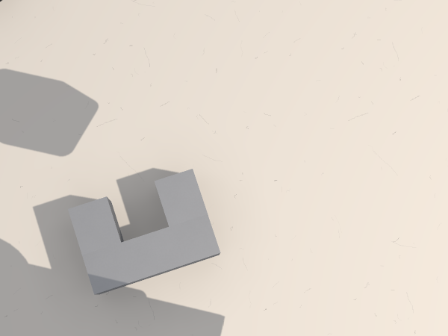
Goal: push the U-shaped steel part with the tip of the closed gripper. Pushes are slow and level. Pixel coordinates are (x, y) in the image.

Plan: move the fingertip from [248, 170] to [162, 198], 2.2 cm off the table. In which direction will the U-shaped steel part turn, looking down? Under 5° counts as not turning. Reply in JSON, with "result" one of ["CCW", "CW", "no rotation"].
{"result": "CCW"}
